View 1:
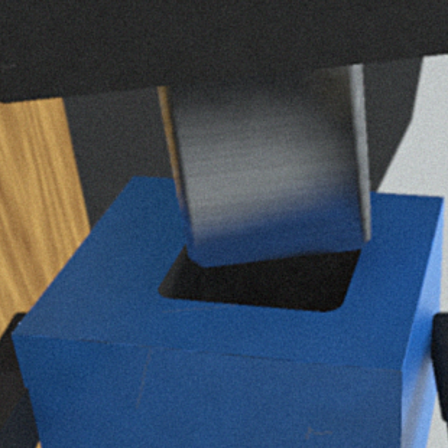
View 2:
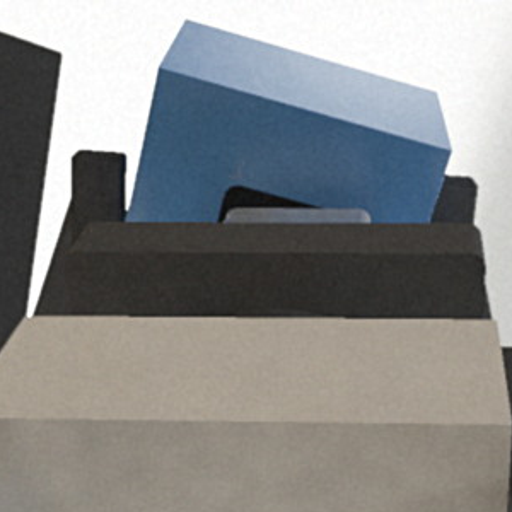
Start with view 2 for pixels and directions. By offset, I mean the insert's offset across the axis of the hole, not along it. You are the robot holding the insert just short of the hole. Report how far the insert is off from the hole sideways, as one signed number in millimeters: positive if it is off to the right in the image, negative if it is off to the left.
+2 mm

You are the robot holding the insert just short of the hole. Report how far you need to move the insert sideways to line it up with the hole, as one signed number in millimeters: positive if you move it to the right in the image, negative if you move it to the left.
-2 mm

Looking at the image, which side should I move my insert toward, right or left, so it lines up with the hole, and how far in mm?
Left, 2 mm

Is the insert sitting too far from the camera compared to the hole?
No

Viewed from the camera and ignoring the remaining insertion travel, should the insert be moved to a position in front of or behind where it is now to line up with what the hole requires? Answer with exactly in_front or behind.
behind

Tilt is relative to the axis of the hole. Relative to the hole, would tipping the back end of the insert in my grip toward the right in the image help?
Yes

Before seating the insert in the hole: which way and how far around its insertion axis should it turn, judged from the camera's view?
clockwise 17°

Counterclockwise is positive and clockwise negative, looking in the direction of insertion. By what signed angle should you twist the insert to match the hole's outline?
-17°

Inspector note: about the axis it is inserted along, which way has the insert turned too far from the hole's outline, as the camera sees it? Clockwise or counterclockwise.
counterclockwise
